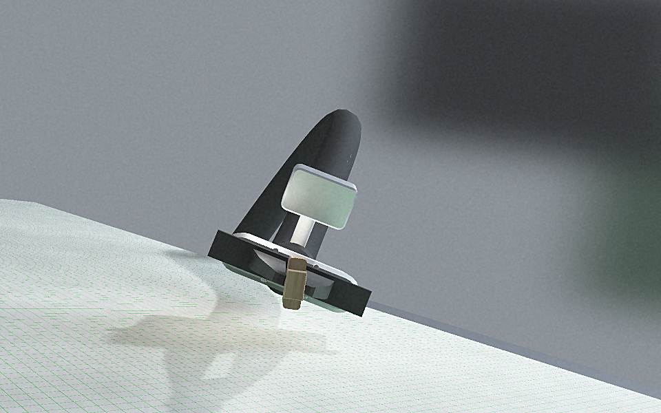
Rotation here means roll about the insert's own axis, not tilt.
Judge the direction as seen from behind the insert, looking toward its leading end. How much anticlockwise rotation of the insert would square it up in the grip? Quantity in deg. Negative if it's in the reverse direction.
+13.4

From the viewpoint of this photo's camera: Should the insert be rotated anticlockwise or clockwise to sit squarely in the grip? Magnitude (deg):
13.4 degrees clockwise
